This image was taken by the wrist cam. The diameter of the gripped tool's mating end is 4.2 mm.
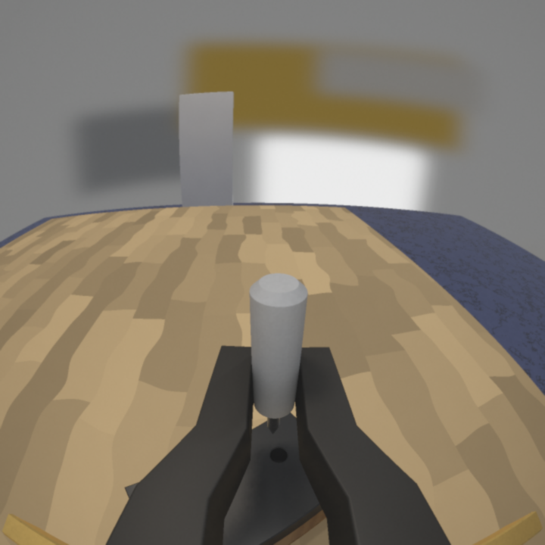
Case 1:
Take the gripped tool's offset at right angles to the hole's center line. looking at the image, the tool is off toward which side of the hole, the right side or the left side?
the left side

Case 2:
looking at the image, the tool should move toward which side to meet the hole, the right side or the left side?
the right side
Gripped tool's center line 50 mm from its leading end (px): (277, 327)
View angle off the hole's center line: 24°
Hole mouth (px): (278, 454)
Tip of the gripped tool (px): (272, 433)

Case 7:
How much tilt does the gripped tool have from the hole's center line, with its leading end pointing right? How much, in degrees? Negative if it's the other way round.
0
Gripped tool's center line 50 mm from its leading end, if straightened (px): (277, 327)

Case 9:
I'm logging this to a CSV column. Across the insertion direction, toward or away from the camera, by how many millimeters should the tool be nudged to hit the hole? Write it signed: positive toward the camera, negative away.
6
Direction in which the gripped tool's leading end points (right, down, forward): [-0.03, 0.90, 0.44]
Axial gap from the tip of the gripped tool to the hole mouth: 6 mm
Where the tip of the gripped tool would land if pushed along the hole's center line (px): (272, 440)
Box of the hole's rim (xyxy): [270, 447, 287, 462]
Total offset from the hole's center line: 7 mm
